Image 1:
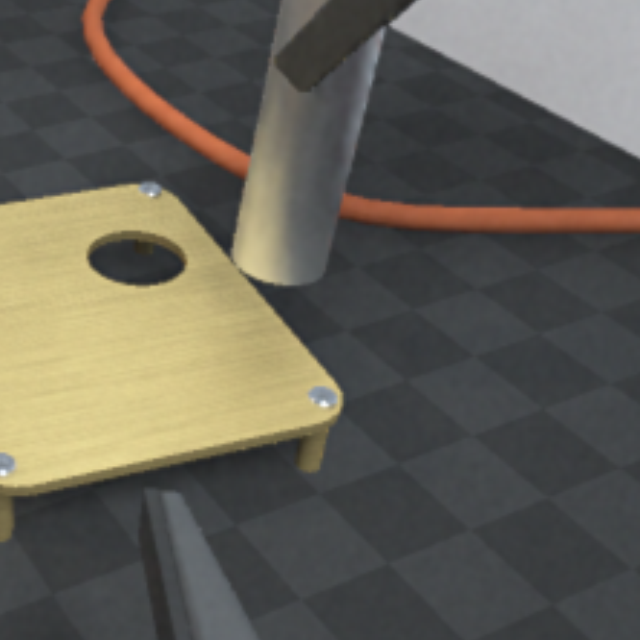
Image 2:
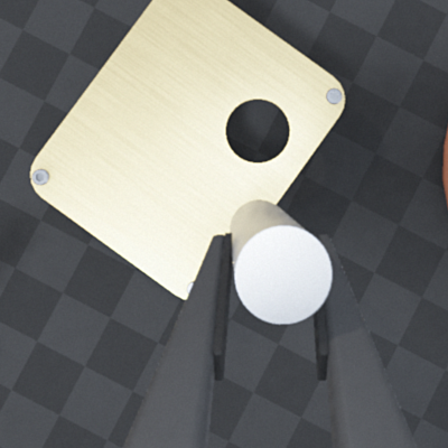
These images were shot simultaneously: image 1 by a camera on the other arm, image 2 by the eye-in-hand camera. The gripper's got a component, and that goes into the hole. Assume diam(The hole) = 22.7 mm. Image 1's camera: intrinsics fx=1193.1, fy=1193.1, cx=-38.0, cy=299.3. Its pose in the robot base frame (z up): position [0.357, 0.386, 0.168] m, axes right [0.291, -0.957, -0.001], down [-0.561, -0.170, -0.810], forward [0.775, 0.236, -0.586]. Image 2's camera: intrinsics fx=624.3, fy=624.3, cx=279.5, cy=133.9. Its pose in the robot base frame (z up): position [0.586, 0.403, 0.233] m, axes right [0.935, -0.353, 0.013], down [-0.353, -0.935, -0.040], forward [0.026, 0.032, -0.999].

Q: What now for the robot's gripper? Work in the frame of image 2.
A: Swing the component's top 4.7° to the left, pivoting on its tip. Shift the component 32.5 mm toward the top of the picture. Then push it straight in.
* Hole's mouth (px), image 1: [136, 257]
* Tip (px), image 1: [278, 261]
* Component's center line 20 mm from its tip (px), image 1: [297, 174]
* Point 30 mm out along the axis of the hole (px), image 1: [148, 140]
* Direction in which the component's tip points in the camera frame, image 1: [-0.05, 0.84, 0.53]
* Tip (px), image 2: [259, 229]
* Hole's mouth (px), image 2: [257, 130]
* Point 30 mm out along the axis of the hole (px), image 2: [255, 126]
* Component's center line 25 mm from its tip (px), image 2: [264, 239]
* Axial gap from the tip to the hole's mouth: 12.0 mm
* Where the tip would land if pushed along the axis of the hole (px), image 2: [259, 225]
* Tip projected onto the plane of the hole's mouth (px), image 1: [269, 307]
